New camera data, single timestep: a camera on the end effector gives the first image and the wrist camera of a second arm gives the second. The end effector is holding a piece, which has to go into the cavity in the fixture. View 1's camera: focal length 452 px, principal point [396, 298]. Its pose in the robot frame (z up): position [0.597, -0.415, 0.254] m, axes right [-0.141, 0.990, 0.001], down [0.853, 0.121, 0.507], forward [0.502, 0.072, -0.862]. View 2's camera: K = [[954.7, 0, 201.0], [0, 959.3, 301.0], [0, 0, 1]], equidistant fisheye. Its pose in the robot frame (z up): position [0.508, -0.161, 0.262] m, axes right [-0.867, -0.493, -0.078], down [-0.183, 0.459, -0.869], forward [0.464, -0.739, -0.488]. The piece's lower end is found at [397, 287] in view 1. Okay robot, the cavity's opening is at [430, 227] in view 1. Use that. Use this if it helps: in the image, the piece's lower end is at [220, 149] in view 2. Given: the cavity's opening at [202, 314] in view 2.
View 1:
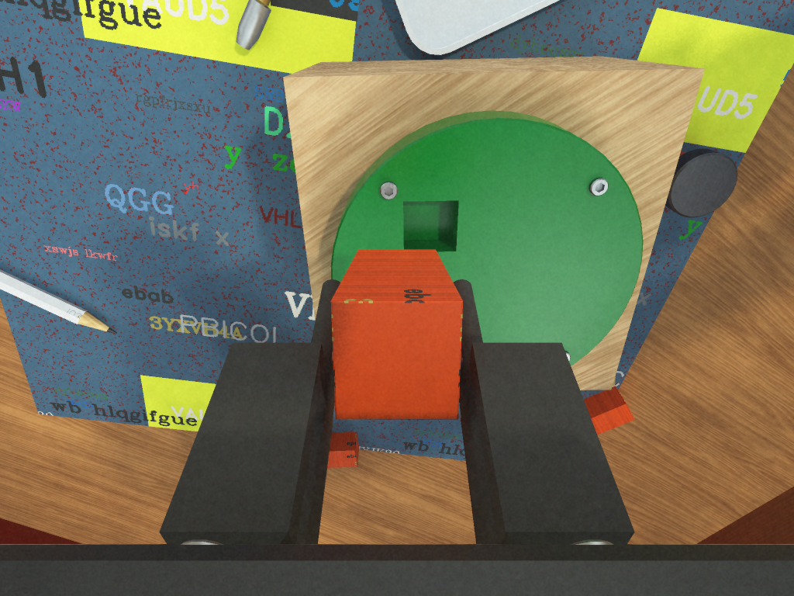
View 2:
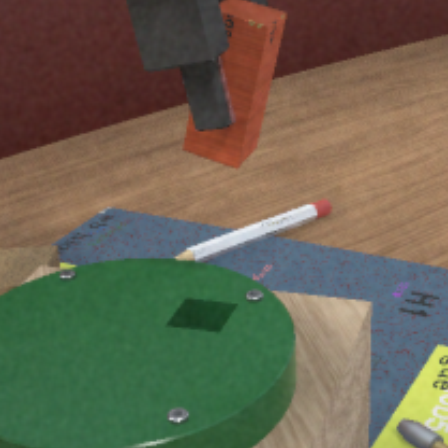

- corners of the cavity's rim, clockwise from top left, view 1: [403, 201], [458, 200], [456, 251], [403, 252]
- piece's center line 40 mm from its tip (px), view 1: [396, 346]
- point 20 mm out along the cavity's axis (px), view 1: [434, 250]
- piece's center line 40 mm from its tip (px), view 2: [244, 31]
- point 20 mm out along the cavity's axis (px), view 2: [197, 261]
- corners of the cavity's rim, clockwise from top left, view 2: [185, 297], [238, 303], [219, 332], [165, 325]
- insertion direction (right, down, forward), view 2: [0.08, 0.87, 0.49]
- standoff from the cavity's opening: 54 mm
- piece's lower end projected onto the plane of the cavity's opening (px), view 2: [231, 299]
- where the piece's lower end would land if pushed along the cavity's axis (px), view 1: [396, 211]
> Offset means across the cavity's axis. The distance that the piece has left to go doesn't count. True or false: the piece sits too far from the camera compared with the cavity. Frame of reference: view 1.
False
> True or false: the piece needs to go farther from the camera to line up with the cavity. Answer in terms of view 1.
True
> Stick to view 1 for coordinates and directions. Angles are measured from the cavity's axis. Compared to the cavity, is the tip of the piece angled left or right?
Left.
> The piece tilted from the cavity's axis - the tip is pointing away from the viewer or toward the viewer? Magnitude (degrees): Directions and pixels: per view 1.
away, 15°
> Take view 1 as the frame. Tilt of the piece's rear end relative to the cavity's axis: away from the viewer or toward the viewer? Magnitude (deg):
toward, 15°
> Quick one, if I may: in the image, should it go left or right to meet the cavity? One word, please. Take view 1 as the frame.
right
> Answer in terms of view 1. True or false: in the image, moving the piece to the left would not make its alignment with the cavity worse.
False
